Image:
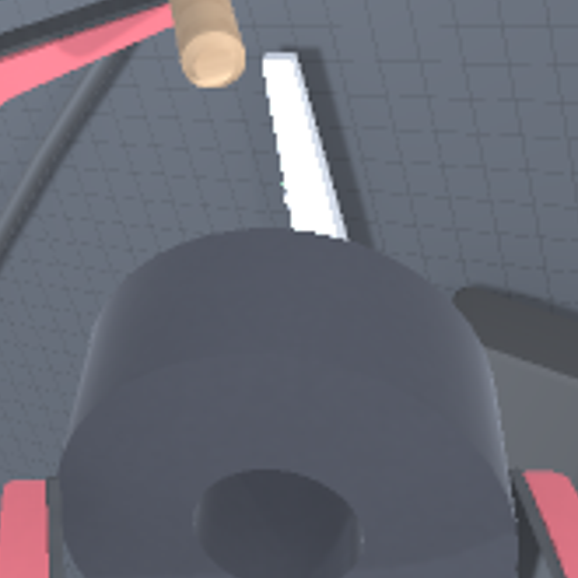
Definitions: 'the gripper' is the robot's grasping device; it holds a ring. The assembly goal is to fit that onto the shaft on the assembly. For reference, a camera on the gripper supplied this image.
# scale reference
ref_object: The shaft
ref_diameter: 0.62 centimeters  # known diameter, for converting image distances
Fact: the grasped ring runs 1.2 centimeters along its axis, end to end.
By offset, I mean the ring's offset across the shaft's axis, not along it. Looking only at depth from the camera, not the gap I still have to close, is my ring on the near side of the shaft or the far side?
It's on the far side.
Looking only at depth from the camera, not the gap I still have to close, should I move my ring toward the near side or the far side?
Toward the near side.
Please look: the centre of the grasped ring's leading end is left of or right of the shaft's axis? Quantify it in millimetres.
Left, 0.6 mm
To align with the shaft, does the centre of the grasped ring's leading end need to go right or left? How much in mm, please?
Right, 0.6 mm
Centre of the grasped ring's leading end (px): (284, 388)
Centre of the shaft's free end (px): (215, 66)
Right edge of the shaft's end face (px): (234, 61)
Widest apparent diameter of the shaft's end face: 41 px
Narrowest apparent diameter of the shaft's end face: 35 px
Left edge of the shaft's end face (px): (195, 70)
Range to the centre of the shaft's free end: 12.0 cm
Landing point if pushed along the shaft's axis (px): (213, 88)
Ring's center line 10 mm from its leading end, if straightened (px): (312, 511)
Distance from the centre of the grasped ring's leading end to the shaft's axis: 2.5 mm
